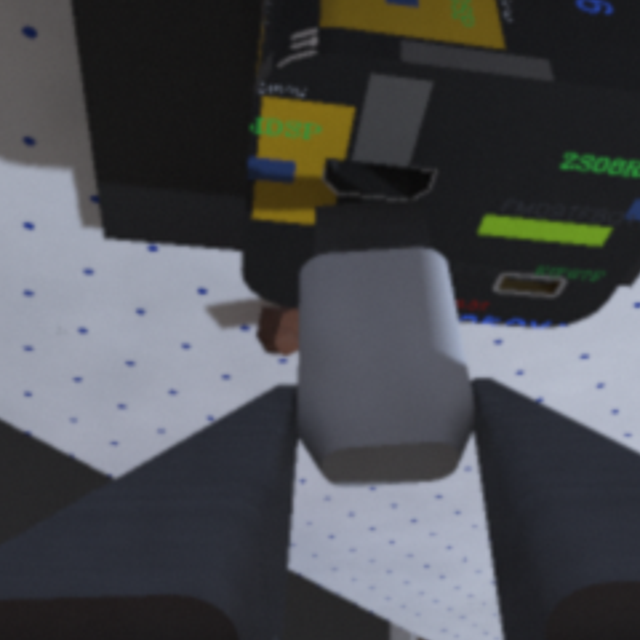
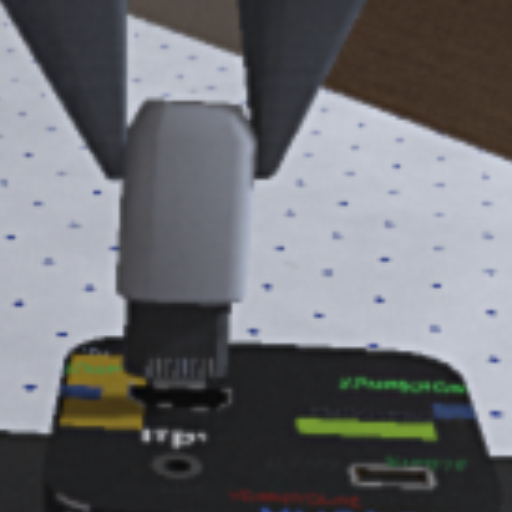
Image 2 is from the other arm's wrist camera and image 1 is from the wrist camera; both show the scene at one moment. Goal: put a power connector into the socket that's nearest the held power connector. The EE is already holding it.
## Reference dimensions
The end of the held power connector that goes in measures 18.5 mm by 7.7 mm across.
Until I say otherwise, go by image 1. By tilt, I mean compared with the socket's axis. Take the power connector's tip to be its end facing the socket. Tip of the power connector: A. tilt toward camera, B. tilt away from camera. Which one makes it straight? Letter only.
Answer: A

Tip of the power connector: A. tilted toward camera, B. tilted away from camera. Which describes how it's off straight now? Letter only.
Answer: B

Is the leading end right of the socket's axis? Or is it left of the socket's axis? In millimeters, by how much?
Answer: 1.6 mm left

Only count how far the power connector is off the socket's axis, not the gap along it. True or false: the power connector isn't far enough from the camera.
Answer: False

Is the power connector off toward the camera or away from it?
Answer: away

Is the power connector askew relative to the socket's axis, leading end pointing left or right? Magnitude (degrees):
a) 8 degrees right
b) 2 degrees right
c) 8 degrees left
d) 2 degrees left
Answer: d

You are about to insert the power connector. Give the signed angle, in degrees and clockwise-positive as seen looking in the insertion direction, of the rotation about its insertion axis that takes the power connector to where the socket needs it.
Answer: +11°
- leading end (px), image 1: (369, 219)
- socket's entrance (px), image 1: (377, 180)
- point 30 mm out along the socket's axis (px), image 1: (381, 326)
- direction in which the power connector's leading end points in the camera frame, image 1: [-0.06, -0.63, 0.78]
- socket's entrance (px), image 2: (179, 397)
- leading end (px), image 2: (175, 374)
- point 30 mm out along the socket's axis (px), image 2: (188, 245)
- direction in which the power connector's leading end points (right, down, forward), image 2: [-0.07, 0.98, 0.21]
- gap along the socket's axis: 6.2 mm
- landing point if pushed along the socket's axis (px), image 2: (173, 405)
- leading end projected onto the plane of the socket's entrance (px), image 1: (368, 193)

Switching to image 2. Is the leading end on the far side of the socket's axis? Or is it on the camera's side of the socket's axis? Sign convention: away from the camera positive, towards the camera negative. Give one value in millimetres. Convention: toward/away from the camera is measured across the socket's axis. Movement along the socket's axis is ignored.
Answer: -3.4

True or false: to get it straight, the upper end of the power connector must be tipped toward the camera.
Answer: True

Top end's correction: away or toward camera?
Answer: toward
